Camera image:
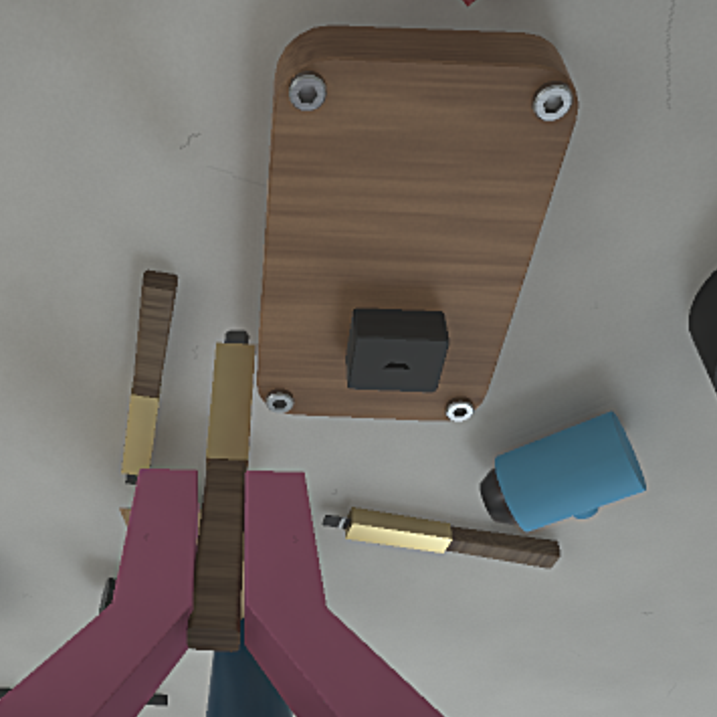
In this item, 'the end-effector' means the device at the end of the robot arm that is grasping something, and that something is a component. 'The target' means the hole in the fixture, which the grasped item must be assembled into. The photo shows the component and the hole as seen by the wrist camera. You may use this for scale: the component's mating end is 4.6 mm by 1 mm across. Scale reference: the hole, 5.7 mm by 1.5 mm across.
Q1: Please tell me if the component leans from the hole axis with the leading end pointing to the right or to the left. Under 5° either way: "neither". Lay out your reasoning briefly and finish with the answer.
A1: Leading end at (237, 332)
50 mm back along its center line: (221, 535)
If it were straight, that would be at (225, 538)
The difference has a component of 4.0 px to the left
At about 6.34 px/mm, that's 4.0 / 6.34 = 0.6 mm
Its back end leans asin(0.6 / 50) = 1° that way, so its leading end points to the right
=> neither

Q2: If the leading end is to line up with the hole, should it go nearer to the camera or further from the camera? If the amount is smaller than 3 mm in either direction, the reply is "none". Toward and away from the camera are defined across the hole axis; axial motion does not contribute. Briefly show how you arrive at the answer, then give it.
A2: Leading end at (237, 332), hole at (397, 365)
Gap along the axis ≈ 5.9 mm
Pushed straight in, it lands at (238, 312)
Its miss has a component of 61.6 px nearer to the camera
Scale that way ≈ 3.82 px/mm
Offset = 61.6 / 3.82 = 16.1 mm
=> further

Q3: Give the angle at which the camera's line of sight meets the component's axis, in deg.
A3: 39

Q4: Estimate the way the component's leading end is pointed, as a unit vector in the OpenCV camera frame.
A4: [0.06, -0.75, 0.66]
